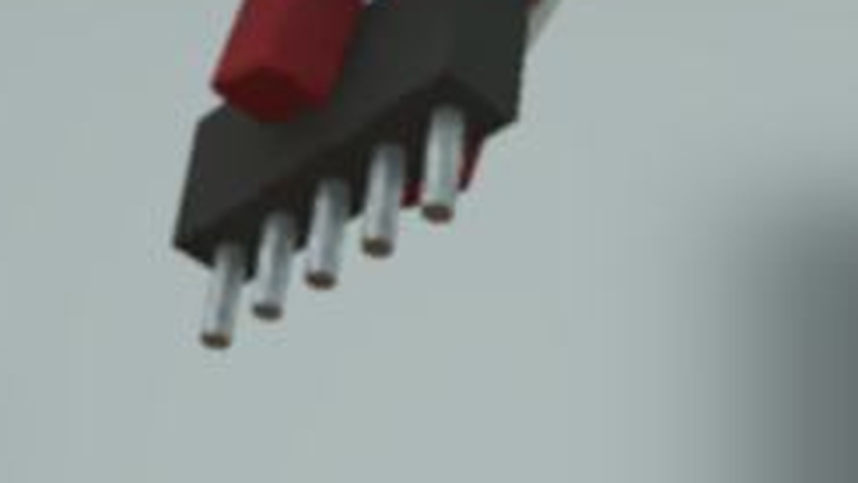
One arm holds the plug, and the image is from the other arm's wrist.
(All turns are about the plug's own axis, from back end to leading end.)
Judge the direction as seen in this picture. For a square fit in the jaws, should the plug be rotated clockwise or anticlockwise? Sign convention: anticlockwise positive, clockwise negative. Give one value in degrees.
4.6

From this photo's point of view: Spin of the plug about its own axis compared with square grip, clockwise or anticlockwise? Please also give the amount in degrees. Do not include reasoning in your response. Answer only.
clockwise, 4.6 degrees

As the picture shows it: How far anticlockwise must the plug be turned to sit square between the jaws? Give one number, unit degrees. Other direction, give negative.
4.6

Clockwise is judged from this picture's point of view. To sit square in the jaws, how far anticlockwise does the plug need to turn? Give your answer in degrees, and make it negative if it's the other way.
4.6
